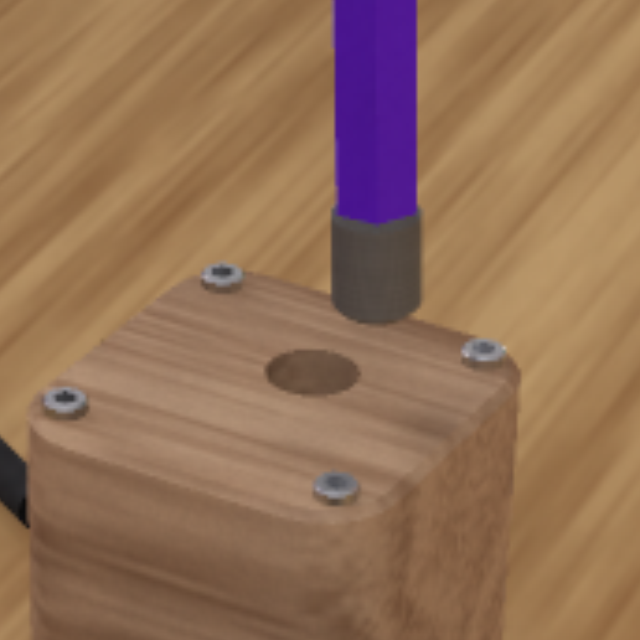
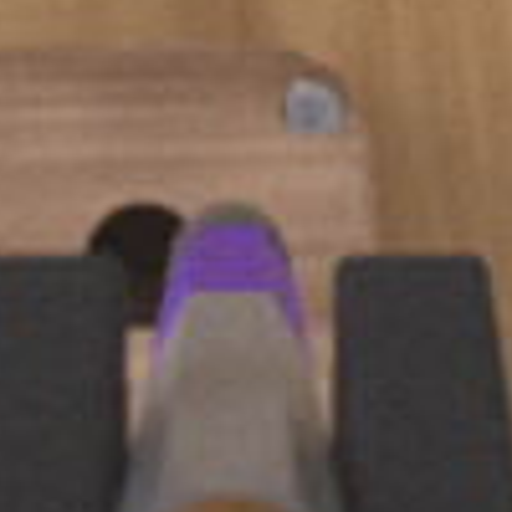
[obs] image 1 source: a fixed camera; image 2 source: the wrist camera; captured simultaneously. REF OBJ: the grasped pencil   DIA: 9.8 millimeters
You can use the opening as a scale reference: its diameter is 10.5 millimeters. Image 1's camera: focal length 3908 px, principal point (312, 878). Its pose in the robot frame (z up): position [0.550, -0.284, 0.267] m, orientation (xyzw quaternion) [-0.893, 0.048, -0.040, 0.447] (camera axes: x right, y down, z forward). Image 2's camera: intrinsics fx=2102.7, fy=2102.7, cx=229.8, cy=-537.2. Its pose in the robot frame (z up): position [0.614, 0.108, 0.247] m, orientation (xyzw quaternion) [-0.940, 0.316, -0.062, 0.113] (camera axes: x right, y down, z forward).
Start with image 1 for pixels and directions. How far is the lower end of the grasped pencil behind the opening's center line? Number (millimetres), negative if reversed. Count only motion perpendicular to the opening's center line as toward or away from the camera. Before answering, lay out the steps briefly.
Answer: Leading end at (376, 308), opening at (312, 372)
Gap along the axis ≈ 9.6 mm
Pushed straight in, it lands at (373, 385)
Its miss has a component of 11.0 px toward the viewer
Scale that way ≈ 4.5 px/mm
Offset = 11.0 / 4.5 = 2.4 mm
Answer: -2.4
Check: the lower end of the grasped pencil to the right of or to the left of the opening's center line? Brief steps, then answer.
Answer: Leading end at (376, 308), opening at (312, 372)
Gap along the axis ≈ 9.6 mm
Pushed straight in, it lands at (373, 385)
Its miss has a component of 61.3 px to the right
Scale that way ≈ 9.09 px/mm
Offset = 61.3 / 9.09 = 6.7 mm
Answer: right
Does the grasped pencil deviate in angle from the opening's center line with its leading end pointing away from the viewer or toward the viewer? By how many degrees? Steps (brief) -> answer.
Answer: If it were straight, the grasped pencil would be seen about 62° from end-on
It's seen about 62° from end-on
Its back end leans 62 - 62 = 0°
Answer: 0 degrees
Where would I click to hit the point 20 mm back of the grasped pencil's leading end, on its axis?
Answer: (375, 138)
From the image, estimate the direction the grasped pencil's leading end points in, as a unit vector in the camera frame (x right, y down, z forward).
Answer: [0.02, 0.81, 0.59]
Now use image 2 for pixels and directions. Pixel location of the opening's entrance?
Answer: (143, 265)
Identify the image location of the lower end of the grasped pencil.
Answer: (230, 263)
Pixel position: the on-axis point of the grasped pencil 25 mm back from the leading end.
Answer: (230, 309)
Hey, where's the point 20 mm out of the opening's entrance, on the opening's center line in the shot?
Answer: (144, 296)
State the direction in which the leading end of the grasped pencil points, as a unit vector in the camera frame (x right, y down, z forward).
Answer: [0.00, 0.24, 0.97]
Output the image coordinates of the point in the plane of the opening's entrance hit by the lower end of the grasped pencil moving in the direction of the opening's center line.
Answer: (225, 250)
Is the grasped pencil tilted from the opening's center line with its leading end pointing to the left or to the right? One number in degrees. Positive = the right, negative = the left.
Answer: 3
